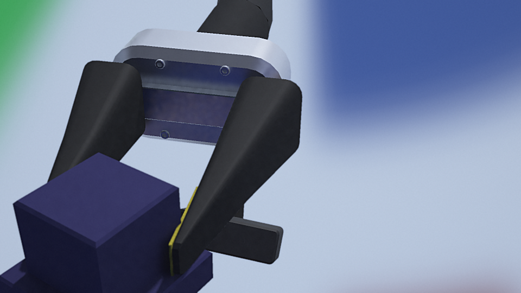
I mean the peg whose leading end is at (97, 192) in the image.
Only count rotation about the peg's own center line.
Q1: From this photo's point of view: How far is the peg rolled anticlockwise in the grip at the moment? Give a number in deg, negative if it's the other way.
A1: -23
